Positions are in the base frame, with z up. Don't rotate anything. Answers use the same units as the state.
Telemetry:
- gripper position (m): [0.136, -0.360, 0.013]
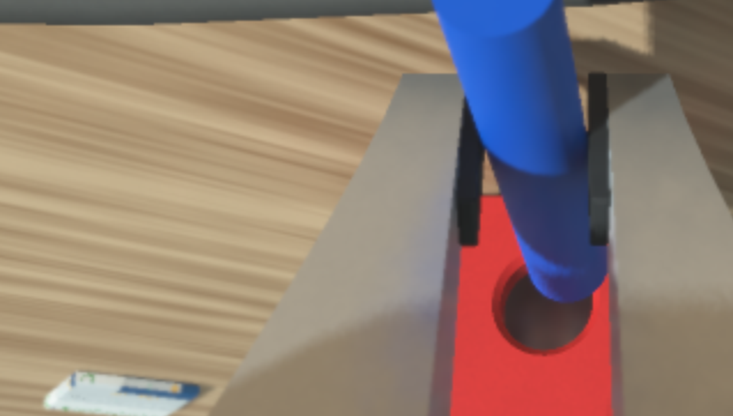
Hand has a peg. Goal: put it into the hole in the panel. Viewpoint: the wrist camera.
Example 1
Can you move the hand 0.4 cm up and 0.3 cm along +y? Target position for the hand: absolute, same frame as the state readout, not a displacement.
[0.136, -0.357, 0.017]
